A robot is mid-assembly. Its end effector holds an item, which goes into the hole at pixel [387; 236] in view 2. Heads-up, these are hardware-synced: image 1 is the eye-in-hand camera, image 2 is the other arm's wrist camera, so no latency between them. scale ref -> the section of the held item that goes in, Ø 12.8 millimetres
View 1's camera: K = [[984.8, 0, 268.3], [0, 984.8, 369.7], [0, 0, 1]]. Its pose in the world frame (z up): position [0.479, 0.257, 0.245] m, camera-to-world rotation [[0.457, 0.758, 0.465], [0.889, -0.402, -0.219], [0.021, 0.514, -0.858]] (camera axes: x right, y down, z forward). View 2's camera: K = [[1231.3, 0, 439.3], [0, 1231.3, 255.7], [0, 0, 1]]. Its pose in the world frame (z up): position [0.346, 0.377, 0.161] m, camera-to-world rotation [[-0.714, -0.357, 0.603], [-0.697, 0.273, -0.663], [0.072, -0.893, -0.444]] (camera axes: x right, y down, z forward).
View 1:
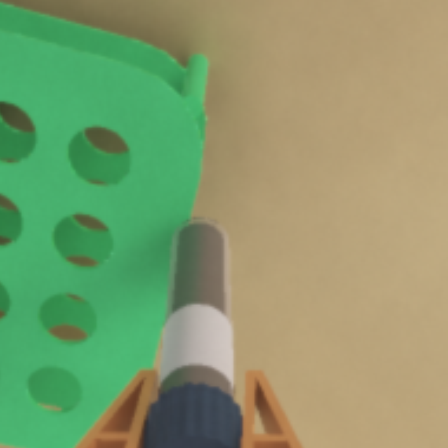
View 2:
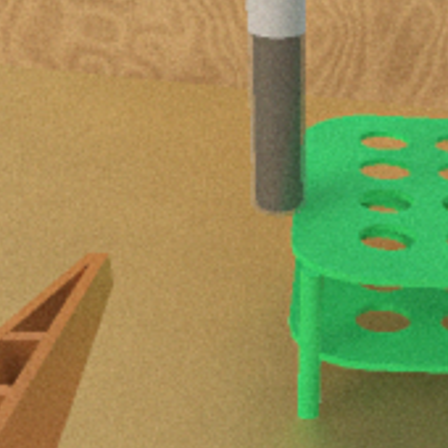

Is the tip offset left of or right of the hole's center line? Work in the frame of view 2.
Left

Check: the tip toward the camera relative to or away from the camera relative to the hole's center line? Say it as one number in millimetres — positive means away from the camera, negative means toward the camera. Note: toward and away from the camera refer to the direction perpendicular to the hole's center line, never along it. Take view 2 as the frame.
13.5

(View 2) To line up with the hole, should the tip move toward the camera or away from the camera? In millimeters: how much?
13.5 mm toward
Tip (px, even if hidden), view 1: x=200, y=241
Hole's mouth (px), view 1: x=98, y=157
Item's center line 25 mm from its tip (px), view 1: x=199, y=291
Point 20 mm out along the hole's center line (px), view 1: x=86, y=191
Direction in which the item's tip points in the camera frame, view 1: [-0.05, -0.52, 0.86]
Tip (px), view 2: x=279, y=206
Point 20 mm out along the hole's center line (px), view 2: x=392, y=155
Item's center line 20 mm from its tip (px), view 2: x=278, y=127
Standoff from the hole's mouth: 0.3 mm
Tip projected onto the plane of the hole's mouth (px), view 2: x=279, y=207
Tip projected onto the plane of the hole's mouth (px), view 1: x=200, y=241

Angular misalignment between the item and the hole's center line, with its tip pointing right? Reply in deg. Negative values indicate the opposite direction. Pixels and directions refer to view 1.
-2
